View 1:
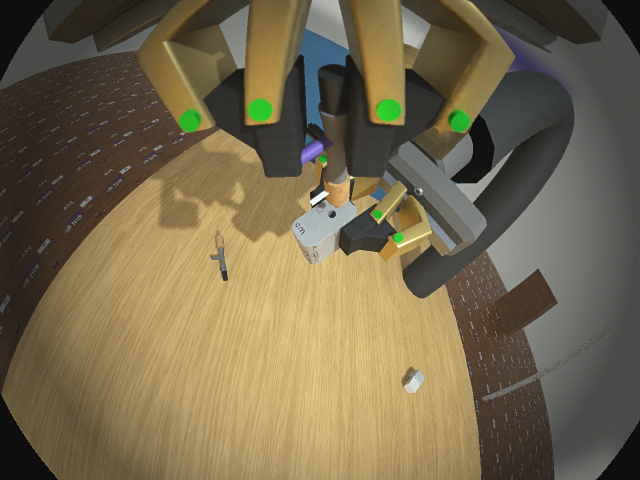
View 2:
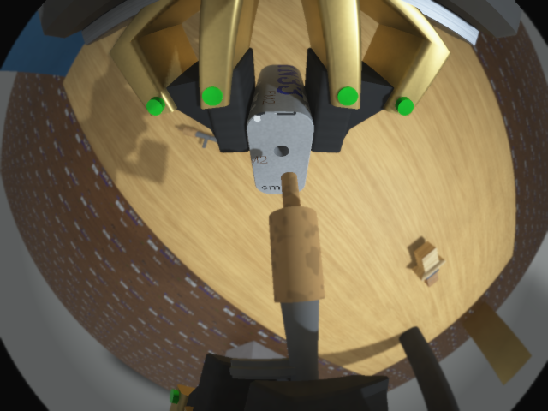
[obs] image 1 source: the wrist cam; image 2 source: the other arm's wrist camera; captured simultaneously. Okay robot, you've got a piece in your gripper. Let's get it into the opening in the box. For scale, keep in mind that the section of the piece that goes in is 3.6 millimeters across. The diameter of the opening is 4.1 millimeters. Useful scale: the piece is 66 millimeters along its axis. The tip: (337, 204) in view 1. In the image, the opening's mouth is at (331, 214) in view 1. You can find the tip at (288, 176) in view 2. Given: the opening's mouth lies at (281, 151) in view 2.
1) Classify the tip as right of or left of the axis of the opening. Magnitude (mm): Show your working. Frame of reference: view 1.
Tip at (337, 204), opening at (331, 214)
Gap along the axis ≈ 10.2 mm
Pushed straight in, it lands at (337, 214)
Its miss has a component of 5.1 px right
Scale that way ≈ 2.09 px/mm
Offset = 5.1 / 2.09 = 2.4 mm
Answer: right, 2.4 mm
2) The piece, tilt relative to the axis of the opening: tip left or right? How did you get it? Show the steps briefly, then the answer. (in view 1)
Tip at (337, 204)
50 mm back along its center line: (335, 126)
If it were straight, that would be at (342, 112)
The difference has a component of 6.8 px left
At about 4.11 px/mm, that's 6.8 / 4.11 = 1.7 mm
Its rear end leans asin(1.7 / 50) = 2° that way, so its tip points right
Answer: right
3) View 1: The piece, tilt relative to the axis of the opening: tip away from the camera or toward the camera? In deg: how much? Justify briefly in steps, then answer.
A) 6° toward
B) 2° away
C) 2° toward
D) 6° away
If it were straight, the piece would be seen about 28° from end-on
It's seen about 22° from end-on
Its rear end leans 28 - 22 = 6° toward the camera, so its tip points away from the camera
Answer: D
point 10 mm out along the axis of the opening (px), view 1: (332, 204)
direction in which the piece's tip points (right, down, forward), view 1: [0.05, 0.24, 0.97]
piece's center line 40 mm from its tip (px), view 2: (304, 372)
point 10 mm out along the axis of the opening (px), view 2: (281, 180)
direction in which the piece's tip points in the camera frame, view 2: [-0.06, -0.89, 0.45]
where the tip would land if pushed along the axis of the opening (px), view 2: (287, 145)
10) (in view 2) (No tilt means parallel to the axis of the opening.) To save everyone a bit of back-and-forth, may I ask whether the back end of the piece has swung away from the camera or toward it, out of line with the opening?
Away
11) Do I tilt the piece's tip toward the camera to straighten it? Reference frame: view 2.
No.
